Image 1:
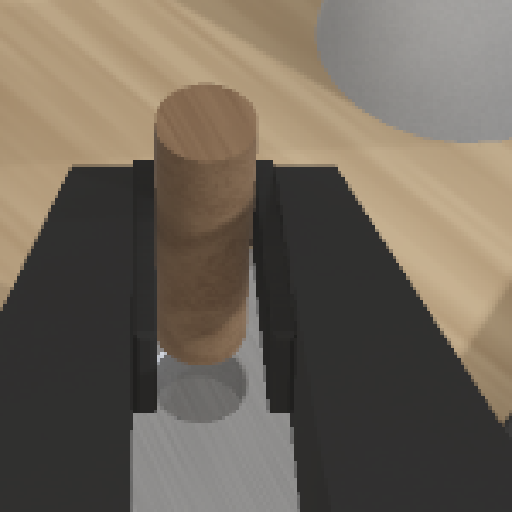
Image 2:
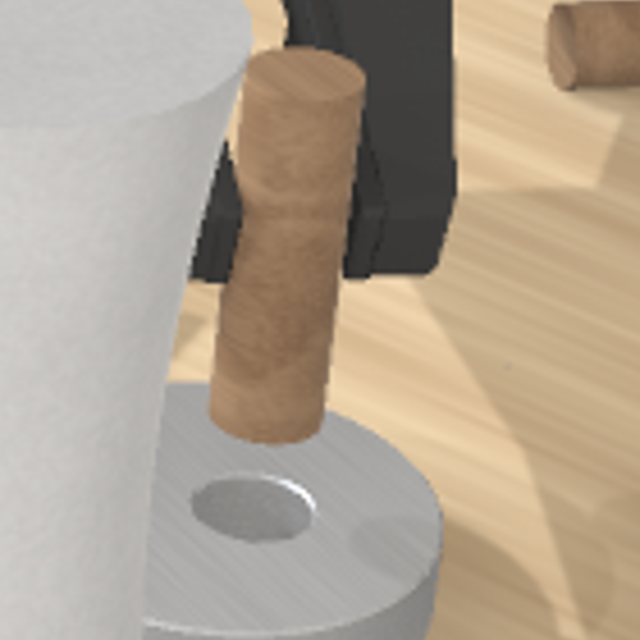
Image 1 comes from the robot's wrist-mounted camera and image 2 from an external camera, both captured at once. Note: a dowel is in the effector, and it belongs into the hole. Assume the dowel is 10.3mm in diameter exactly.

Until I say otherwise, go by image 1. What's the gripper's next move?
It's lined up and straight, so guide it straight in.
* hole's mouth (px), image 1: (198, 380)
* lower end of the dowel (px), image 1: (200, 326)
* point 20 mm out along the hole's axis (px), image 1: (203, 272)
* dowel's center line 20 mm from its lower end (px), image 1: (203, 212)
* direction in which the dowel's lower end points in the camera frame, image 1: [0.01, 0.74, 0.67]
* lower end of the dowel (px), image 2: (265, 414)
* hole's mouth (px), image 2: (253, 506)
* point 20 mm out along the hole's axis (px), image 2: (274, 316)
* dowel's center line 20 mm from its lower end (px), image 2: (288, 217)
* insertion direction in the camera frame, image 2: [-0.05, 0.89, 0.46]
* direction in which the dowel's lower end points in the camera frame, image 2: [-0.05, 0.89, 0.45]
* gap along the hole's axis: 9.9 mm
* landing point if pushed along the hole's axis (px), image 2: (254, 507)
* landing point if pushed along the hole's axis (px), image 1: (198, 378)
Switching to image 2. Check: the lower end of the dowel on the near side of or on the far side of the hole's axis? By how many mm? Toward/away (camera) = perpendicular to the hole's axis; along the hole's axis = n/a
near side, 0.2 mm
